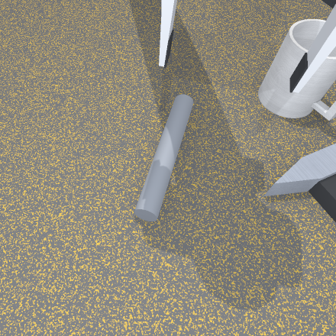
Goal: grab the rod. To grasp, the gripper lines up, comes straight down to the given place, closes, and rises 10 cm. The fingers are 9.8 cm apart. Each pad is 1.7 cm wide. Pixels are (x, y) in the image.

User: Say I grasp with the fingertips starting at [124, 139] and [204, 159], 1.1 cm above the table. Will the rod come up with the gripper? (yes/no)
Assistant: yes
